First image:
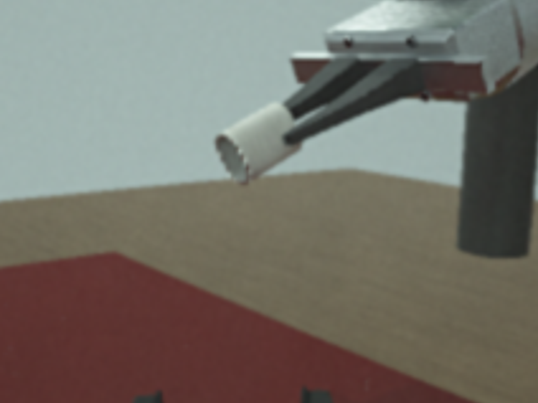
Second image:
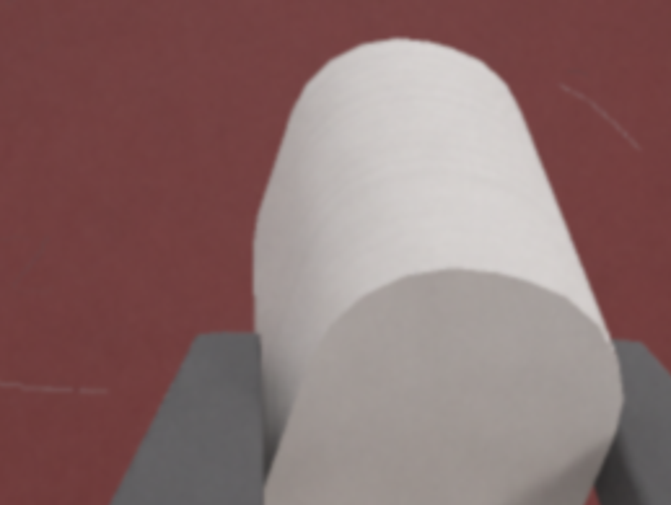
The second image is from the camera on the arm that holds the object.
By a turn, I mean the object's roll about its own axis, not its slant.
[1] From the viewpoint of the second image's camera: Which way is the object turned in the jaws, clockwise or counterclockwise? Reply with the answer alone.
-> Clockwise

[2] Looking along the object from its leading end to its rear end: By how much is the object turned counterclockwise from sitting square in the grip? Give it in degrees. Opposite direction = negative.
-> 15

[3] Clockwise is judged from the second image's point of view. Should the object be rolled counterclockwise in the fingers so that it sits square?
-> Yes

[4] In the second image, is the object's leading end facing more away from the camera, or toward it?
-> Away

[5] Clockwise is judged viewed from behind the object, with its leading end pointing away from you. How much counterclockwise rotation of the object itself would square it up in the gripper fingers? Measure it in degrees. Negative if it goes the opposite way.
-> 15
